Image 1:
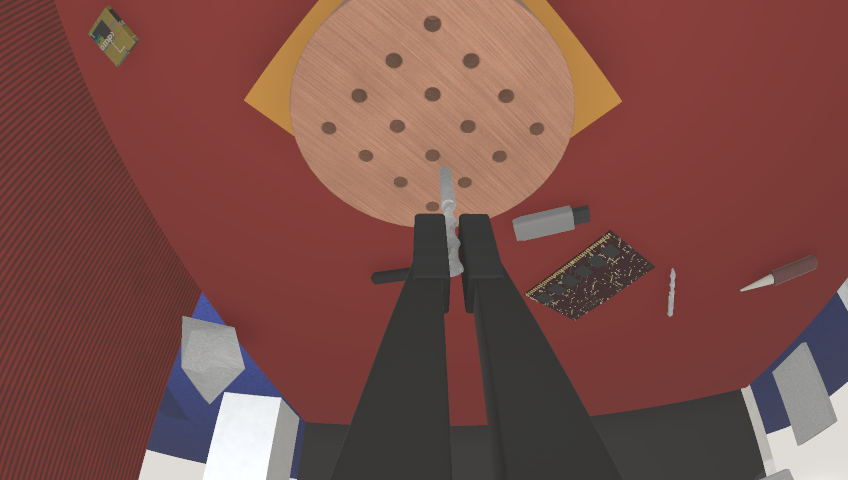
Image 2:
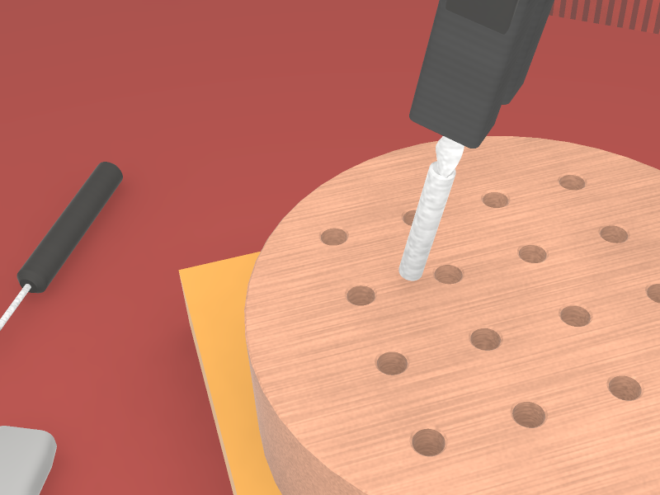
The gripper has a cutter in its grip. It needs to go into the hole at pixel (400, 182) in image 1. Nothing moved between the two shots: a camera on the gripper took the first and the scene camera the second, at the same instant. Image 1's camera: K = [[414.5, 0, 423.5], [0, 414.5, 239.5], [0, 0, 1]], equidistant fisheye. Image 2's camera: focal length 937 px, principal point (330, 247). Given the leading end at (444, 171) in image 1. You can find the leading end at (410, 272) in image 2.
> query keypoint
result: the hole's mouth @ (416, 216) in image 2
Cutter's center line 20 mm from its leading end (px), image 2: (429, 212)
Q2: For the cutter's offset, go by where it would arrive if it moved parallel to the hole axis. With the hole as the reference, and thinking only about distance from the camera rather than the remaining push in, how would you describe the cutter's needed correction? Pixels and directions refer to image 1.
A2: Further from the camera
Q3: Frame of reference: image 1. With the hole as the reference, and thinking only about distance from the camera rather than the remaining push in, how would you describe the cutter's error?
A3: Closer to the camera than the target
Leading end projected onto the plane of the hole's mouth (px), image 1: (444, 169)
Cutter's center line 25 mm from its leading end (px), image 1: (447, 197)
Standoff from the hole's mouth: 1.7 mm
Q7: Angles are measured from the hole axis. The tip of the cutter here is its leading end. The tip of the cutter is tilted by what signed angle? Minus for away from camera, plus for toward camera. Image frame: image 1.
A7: -12°
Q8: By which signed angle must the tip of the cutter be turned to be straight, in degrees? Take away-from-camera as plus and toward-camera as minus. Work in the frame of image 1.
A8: -12°
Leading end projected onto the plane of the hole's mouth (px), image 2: (409, 278)
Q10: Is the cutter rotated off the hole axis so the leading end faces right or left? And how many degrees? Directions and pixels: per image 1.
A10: 1° left
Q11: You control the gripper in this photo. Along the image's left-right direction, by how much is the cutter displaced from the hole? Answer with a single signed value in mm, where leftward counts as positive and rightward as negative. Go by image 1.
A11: -19.6 mm
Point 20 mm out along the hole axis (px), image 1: (397, 211)
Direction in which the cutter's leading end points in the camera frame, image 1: [0.00, -0.54, 0.84]
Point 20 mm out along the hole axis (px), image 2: (418, 149)
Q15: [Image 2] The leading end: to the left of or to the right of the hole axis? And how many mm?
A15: 1.1 mm left
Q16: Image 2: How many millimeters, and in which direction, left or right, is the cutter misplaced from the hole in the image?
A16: 1.1 mm, left
